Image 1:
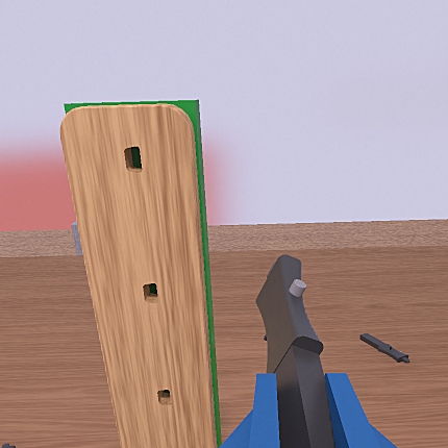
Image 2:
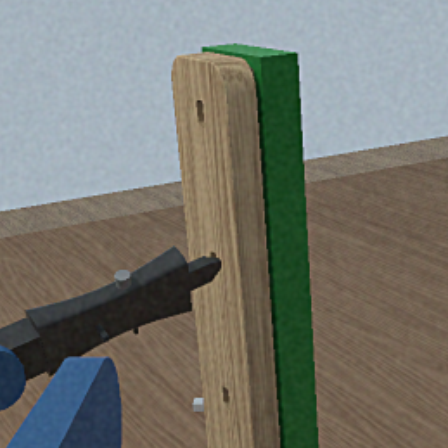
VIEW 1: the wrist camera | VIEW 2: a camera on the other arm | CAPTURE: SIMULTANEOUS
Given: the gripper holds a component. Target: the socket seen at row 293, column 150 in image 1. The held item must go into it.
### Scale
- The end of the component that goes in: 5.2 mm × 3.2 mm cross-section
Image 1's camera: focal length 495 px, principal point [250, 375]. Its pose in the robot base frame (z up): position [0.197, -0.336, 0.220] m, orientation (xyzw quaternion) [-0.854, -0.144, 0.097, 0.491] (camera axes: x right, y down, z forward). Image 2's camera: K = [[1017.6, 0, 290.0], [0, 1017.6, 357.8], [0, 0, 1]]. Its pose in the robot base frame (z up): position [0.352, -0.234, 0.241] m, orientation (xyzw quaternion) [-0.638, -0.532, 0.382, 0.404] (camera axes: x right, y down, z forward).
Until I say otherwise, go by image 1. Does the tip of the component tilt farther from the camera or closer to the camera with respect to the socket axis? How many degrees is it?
9° closer
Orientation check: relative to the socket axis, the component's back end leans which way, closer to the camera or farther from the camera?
farther
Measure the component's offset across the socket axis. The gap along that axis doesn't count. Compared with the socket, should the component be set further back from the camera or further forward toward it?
Further back
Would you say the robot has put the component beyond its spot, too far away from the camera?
No
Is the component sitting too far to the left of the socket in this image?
No
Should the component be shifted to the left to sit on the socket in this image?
Yes
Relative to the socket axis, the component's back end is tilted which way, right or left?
right
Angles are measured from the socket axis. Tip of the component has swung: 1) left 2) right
1
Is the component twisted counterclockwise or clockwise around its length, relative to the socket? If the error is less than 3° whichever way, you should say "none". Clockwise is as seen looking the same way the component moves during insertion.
clockwise
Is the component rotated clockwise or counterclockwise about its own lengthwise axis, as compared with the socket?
clockwise
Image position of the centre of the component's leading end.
[275, 265]
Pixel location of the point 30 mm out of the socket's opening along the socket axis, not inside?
[123, 341]
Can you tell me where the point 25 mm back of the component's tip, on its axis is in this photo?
[285, 326]
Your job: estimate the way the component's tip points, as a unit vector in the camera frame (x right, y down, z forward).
[-0.05, -0.66, 0.75]
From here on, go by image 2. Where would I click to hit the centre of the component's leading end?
[219, 262]
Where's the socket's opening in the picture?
[213, 263]
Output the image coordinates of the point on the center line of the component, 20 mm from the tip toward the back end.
[127, 303]
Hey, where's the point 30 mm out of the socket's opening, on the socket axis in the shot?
[87, 288]
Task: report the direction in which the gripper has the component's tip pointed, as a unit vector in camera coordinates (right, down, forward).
[0.83, -0.42, 0.37]
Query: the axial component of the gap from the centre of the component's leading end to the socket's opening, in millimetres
12.0
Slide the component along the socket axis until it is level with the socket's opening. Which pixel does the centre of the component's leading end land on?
[275, 251]
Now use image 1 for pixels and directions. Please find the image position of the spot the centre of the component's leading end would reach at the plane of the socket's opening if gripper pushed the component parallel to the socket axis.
[274, 251]
